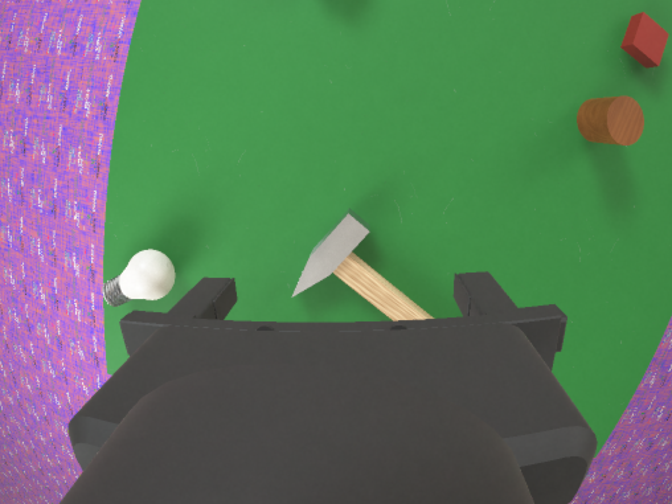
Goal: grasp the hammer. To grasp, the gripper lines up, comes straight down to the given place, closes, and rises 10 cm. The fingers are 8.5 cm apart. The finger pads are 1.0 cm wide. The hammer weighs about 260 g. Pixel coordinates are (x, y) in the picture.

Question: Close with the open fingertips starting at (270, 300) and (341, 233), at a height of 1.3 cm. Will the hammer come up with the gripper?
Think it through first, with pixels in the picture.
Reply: Way in: a finger hits the hammer at (341, 236).
Answer: No.
